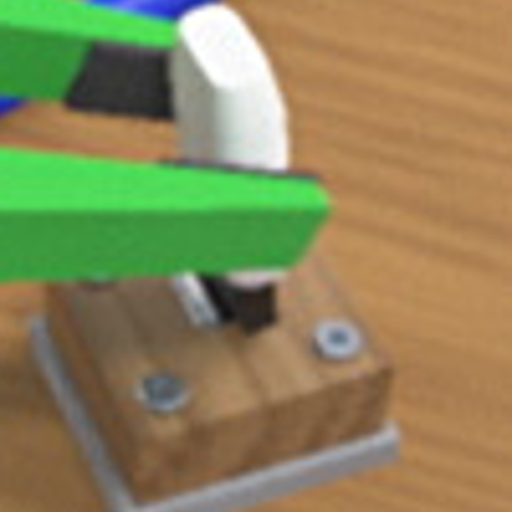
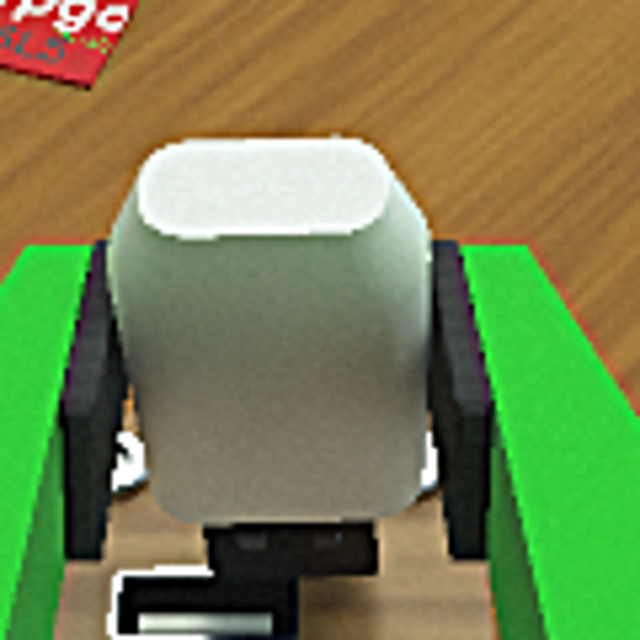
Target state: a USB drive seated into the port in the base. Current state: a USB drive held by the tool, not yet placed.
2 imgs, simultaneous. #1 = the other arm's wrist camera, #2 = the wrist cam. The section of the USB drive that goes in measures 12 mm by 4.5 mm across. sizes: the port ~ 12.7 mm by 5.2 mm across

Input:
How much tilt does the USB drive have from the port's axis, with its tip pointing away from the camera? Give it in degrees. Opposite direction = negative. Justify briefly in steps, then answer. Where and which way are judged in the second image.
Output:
If it were straight, the USB drive would be seen about 32° from end-on
It's seen about 27° from end-on
Its rear end leans 32 - 27 = 5° towards the camera, so its tip points away from the camera
Final answer: +5
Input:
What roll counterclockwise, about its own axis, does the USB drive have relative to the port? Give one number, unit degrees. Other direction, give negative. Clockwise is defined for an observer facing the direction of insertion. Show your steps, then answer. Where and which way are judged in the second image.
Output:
Across its tip, its midline runs from (210, 553) to (376, 549)
Matched to the port, that would run from (210, 553) to (376, 549)
So it's rolled about 0°
Final answer: 0
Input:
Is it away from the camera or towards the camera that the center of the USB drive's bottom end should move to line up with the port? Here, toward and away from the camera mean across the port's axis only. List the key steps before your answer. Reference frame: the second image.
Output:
The second image: tip at (293, 551), port at (205, 606)
The first image: tip at (243, 300), port at (204, 288)
Let g be the gap along the axis, d the offset away from the second image's camera, and s the offset to the right in the second image
s ≈ 6.4 mm
In the second image it looks 3.5 mm out along the axis: 0.52 g + 0.86 d - 0.04 s = 3.5
In the first image it looks 5.0 mm across the axis (right is positive): 0.9 d + 0.44 s = 5.0
Solving: g = 3.2 mm, d = 2.4 mm
Final answer: towards
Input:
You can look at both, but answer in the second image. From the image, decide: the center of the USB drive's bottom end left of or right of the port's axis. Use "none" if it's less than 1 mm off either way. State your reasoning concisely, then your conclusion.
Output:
Tip at (293, 551), port at (205, 606)
Gap along the axis ≈ 3.1 mm
Pushed straight in, it lands at (293, 574)
Its miss has a component of 88.3 px right
Scale that way ≈ 13.76 px/mm
Offset = 88.3 / 13.76 = 6.4 mm
Final answer: right
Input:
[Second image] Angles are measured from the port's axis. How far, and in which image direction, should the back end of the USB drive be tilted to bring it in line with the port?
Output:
3° to the right
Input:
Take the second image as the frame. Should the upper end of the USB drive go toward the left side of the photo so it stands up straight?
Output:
No
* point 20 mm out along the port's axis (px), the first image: (209, 178)
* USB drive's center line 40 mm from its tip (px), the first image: (225, 65)
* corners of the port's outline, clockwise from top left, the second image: (119, 575), (292, 575), (293, 637), (115, 638)
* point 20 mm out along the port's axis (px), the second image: (197, 443)
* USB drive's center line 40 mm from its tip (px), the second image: (265, 218)
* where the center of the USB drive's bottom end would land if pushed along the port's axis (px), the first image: (242, 317)
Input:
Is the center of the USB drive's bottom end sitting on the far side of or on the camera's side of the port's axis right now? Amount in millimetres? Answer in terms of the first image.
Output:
camera's side, 4.6 mm
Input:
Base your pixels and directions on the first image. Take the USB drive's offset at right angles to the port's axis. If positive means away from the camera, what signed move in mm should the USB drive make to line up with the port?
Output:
+4.6 mm
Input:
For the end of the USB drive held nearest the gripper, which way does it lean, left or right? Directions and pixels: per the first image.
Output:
left
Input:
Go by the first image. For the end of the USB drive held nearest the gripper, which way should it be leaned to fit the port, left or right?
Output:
right
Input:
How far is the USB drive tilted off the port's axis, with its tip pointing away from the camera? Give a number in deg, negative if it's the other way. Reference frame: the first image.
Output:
0
